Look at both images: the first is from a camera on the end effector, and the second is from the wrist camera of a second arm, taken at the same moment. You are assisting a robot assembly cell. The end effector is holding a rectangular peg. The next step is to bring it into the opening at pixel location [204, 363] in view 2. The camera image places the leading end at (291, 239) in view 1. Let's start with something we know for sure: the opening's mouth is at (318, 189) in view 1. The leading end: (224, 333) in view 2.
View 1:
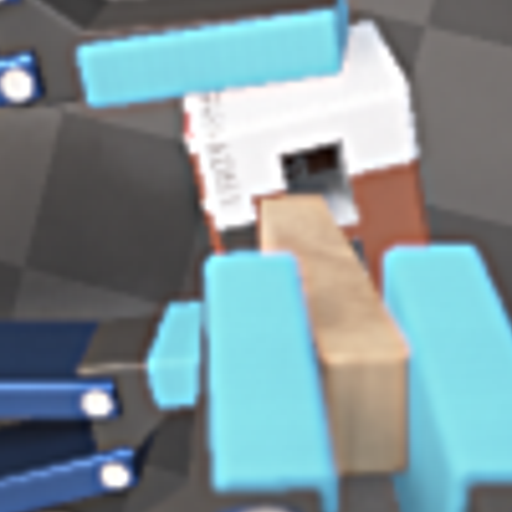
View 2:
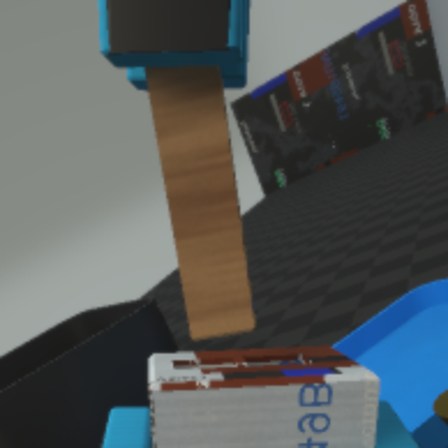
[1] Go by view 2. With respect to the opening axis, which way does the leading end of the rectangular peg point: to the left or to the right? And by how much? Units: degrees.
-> 8 degrees right

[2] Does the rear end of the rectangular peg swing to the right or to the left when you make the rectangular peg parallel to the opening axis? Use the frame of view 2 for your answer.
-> right

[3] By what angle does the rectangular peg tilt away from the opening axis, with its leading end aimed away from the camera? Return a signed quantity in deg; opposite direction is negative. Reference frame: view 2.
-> -2

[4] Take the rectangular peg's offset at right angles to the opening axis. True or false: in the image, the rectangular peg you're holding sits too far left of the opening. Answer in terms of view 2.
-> False

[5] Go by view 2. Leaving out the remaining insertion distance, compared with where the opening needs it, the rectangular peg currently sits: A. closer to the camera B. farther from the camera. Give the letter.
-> A

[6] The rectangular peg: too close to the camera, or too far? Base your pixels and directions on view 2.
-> Too close

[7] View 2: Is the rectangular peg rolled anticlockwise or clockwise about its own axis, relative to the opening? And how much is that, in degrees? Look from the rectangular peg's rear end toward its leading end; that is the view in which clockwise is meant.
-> 11 degrees clockwise
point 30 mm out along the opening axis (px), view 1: (343, 278)
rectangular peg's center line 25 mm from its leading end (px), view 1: (313, 291)
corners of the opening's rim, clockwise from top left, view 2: (172, 360), (233, 357), (239, 366), (173, 369)
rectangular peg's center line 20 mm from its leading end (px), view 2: (208, 225)
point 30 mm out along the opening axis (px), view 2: (201, 207)
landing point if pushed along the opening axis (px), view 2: (225, 367)
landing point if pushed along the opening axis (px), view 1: (287, 221)

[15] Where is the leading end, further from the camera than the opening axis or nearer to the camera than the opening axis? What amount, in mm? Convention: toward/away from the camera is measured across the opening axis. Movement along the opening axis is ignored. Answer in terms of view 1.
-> 3.5 mm further

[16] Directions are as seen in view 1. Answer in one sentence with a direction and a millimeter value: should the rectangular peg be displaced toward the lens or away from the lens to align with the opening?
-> It should be displaced 3.5 mm toward the lens.
